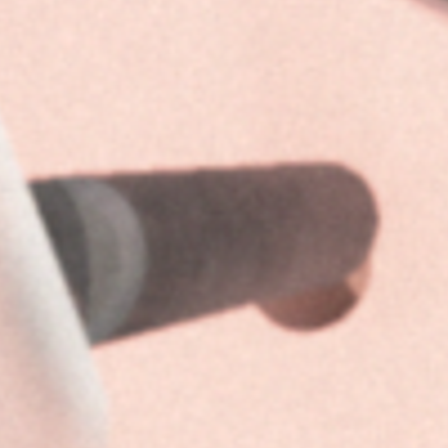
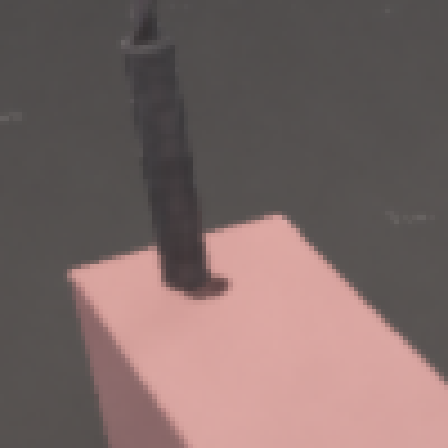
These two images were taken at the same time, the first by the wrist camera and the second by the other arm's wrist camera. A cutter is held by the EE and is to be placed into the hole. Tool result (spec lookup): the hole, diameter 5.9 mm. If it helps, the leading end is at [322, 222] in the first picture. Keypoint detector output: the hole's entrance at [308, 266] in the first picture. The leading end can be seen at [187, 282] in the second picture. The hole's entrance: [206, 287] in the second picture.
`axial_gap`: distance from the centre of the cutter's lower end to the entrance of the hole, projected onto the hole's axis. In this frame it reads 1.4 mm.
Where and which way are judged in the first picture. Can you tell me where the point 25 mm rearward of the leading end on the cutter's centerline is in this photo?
[118, 255]

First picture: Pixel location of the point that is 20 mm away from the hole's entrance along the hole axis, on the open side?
[159, 291]

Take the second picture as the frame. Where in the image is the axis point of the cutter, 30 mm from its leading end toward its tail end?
[147, 45]

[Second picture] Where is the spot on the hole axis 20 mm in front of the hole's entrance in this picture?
[178, 136]

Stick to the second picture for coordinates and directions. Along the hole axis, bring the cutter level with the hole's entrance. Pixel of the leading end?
[189, 292]

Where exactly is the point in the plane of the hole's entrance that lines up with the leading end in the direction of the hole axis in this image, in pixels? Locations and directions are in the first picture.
[330, 221]

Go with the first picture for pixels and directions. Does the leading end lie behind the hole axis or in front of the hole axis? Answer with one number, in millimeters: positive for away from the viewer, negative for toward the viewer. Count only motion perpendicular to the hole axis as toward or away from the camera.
-1

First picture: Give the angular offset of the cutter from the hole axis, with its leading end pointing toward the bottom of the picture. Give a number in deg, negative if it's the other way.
-1
